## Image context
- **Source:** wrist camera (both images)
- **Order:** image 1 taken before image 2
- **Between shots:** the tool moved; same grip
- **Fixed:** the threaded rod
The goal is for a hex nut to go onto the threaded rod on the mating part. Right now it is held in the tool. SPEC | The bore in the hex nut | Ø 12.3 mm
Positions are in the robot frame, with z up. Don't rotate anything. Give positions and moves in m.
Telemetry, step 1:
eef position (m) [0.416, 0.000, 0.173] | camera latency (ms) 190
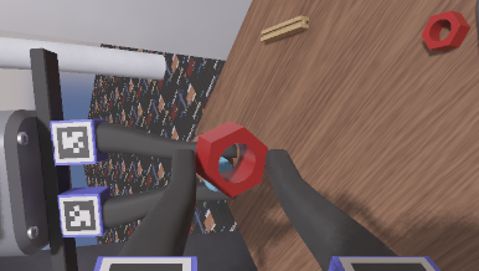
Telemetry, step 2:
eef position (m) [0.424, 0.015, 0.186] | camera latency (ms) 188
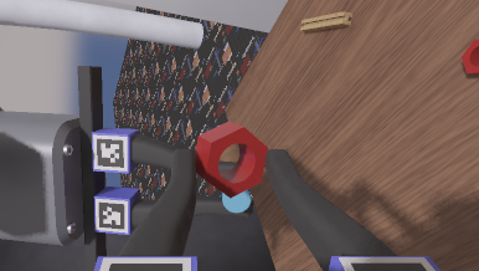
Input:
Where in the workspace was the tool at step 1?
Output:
[0.416, 0.000, 0.173]
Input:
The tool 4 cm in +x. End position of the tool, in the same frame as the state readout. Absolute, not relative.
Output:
[0.464, 0.015, 0.186]
